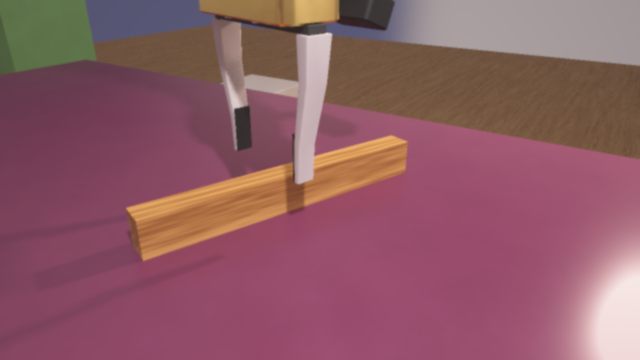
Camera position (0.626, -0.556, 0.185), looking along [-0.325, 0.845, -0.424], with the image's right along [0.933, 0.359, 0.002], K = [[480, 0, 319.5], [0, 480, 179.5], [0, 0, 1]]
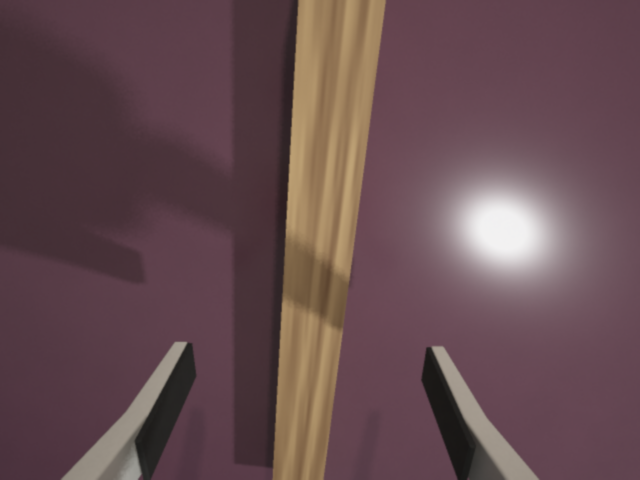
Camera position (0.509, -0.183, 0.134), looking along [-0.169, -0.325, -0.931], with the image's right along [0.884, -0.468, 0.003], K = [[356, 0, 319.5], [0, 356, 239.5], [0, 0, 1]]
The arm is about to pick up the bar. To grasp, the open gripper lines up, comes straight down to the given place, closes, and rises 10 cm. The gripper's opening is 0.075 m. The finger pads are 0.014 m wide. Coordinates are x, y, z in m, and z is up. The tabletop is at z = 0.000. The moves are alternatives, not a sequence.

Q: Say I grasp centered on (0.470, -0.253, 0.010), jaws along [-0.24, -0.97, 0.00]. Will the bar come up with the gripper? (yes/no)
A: no

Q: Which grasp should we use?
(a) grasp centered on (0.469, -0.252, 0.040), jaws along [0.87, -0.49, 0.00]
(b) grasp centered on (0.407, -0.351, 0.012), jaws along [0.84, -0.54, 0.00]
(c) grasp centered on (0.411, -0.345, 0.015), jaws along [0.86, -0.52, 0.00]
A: (c)

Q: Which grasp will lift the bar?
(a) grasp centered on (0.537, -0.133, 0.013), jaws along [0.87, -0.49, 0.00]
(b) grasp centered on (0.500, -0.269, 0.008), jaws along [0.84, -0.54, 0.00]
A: (a)

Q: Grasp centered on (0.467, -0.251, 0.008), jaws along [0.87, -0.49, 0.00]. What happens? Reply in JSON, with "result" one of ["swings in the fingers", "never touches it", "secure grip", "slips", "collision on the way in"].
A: {"result": "secure grip"}

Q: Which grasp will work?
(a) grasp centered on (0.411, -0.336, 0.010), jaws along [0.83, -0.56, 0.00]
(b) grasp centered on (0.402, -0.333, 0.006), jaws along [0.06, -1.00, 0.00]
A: (a)

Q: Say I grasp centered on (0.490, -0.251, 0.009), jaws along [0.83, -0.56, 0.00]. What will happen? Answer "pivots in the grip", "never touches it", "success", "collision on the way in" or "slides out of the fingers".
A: success

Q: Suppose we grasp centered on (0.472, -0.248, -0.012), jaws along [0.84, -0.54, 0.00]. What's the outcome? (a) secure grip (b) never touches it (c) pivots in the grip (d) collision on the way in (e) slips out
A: d
